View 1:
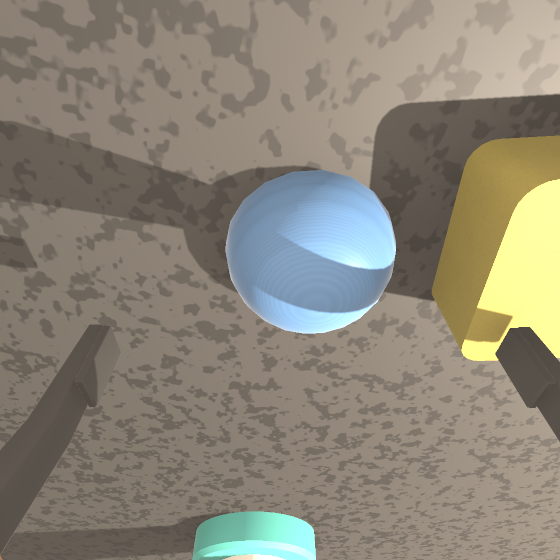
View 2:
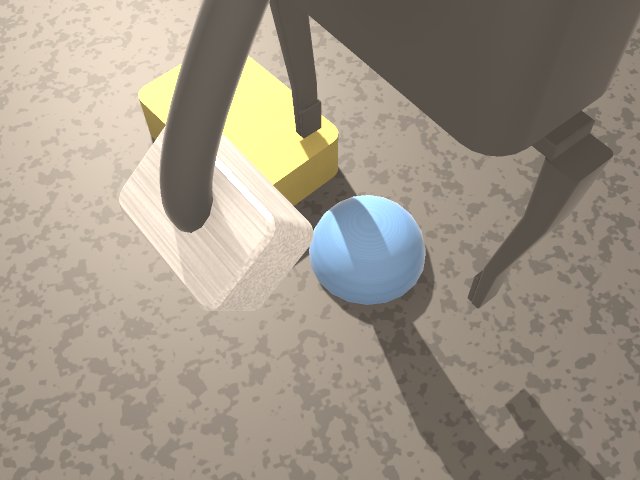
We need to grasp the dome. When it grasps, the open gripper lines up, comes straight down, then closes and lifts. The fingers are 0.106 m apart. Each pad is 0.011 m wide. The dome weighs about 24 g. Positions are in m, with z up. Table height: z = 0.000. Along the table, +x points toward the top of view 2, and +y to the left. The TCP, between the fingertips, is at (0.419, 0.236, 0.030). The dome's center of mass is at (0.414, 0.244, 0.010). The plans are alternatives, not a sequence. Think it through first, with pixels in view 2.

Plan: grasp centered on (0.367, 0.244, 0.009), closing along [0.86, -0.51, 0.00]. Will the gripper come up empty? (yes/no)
Open fingertips: (305, 445) and (428, 243)
Their height above the table: 0.009 m
Way in: a finger hits the dome at (419, 234).
Answer: yes

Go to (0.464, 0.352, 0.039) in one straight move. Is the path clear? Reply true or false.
Path of the gripper's tip: (388, 206) to (130, 116)
Height above the table: 0.030 m to 0.039 m
Nothing is in the way.
Answer: true
